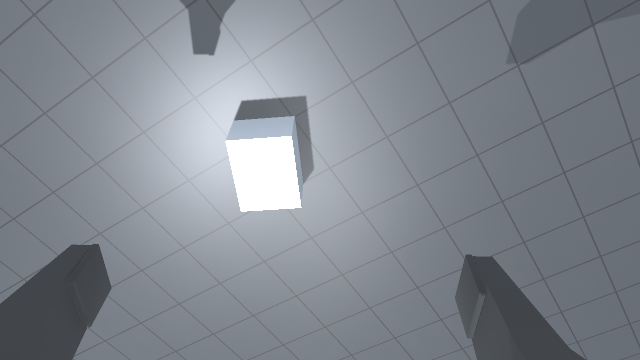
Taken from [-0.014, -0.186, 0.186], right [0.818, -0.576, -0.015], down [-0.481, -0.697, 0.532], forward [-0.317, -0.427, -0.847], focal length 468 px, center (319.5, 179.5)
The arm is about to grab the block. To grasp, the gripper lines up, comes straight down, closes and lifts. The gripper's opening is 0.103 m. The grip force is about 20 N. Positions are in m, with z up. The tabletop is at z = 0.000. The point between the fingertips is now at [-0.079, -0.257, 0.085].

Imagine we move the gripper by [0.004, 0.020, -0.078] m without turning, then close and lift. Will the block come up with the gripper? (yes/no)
no

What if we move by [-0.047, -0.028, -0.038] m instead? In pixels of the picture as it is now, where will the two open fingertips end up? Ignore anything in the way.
[118, 291] and [365, 298]

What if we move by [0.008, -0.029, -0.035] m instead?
[217, 240] and [491, 248]

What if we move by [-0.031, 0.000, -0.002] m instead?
[43, 302] and [369, 312]

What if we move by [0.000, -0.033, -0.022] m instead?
[202, 280] and [486, 289]

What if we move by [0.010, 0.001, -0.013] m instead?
[141, 223] and [476, 232]

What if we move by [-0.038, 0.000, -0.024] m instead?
[62, 264] and [348, 272]

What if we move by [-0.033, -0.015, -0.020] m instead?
[98, 292] and [381, 301]

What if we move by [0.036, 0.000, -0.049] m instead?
[228, 129] and [518, 138]
